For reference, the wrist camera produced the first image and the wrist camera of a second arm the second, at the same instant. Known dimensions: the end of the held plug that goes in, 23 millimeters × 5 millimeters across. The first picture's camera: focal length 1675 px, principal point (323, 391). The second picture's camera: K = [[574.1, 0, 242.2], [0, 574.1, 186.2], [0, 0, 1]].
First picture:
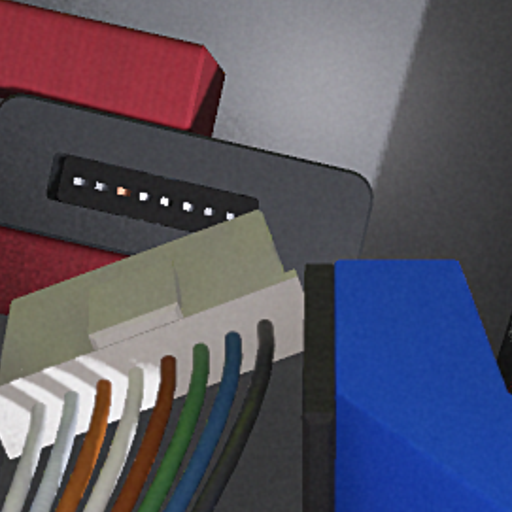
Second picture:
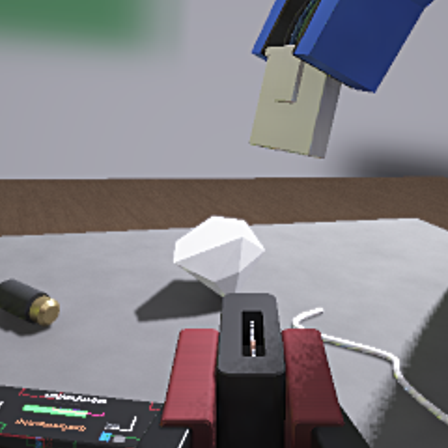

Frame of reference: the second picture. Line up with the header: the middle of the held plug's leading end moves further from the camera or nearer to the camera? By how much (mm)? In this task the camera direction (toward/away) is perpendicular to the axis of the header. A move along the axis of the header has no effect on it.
4.7 mm nearer

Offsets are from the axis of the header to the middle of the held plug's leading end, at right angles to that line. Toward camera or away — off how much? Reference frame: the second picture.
4.7 mm away from the camera.

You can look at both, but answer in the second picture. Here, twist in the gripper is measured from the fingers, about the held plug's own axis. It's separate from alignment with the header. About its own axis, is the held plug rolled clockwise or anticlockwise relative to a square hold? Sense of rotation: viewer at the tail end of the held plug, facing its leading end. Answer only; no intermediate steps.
anticlockwise

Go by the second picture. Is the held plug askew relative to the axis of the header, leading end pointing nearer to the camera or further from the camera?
nearer

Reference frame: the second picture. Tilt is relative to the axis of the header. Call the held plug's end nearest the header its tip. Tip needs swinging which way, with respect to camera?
Away from the camera.

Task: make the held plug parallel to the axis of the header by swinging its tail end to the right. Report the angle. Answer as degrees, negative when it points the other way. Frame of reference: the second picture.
-12.0

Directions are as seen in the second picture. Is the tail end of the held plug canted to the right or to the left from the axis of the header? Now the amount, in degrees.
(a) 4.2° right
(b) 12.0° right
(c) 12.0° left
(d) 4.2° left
b

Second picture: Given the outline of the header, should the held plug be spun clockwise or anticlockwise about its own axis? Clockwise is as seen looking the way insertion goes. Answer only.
clockwise

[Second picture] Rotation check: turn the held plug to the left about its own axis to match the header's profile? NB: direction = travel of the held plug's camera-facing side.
yes
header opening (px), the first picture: (152, 198)
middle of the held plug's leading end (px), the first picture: (145, 280)
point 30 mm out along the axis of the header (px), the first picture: (128, 191)
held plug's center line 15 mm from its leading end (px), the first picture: (149, 332)
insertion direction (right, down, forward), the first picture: [-0.02, -0.09, 1.00]
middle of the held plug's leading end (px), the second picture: (284, 151)
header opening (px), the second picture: (252, 331)
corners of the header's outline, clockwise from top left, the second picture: (241, 311), (262, 311), (266, 356), (241, 356)
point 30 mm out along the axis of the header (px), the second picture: (253, 210)
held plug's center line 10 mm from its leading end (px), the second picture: (293, 108)
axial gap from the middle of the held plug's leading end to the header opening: 42.9 mm
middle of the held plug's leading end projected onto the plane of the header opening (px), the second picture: (281, 323)
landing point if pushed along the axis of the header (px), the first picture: (176, 270)
